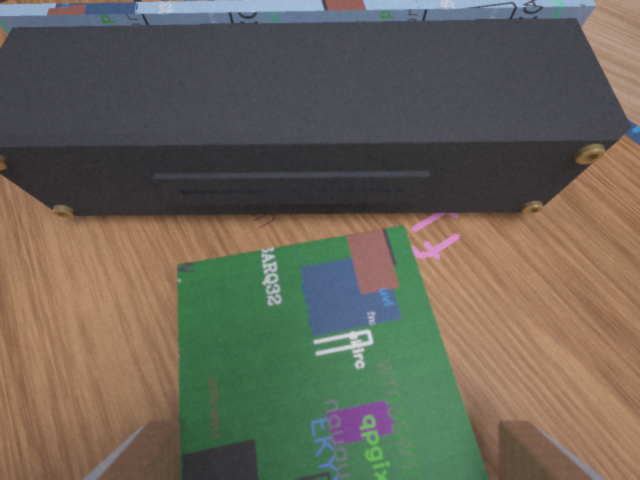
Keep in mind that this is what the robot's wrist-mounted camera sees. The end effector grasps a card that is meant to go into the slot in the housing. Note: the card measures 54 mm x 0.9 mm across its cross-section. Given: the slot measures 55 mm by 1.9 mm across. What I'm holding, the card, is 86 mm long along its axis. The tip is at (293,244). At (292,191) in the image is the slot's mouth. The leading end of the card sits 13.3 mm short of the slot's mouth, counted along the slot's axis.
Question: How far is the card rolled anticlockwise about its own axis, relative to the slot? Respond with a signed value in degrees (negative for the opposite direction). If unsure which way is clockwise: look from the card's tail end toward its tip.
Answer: -1.0
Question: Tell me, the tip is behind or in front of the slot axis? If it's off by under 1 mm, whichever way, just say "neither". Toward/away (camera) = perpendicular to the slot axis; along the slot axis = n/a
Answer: behind
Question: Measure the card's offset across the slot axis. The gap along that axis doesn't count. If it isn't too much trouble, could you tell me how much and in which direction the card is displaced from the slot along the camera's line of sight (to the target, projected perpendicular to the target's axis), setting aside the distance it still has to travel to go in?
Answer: 2.1 mm away from the camera
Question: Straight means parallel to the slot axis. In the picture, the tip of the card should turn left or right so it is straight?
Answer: right
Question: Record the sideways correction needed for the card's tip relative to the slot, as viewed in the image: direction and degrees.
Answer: Right, 10.8°
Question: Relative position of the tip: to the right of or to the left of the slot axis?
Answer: right
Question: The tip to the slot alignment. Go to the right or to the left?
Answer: left
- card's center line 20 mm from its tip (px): (308,329)
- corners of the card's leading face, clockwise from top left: (183,263), (398,225), (397,227), (184,264)
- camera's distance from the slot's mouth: 8.7 cm
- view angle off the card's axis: 66.1 deg
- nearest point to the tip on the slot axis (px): (290,240)
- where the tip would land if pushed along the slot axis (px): (295,196)
